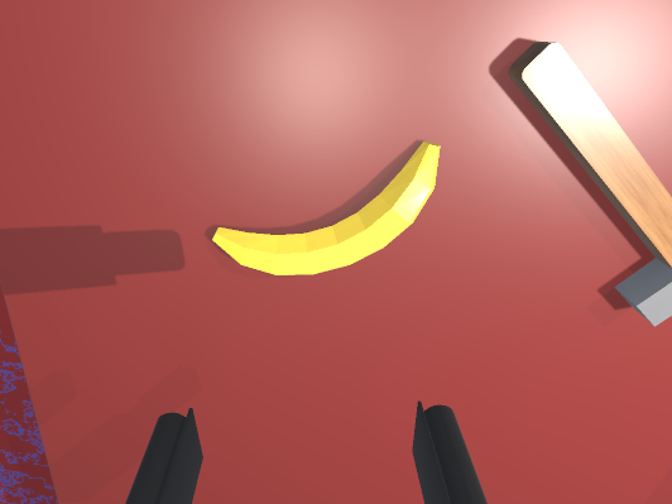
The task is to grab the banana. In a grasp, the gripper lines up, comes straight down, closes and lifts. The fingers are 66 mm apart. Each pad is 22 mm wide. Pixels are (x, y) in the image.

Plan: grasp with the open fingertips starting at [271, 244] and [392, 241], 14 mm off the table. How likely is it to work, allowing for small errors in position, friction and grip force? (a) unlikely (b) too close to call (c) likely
a
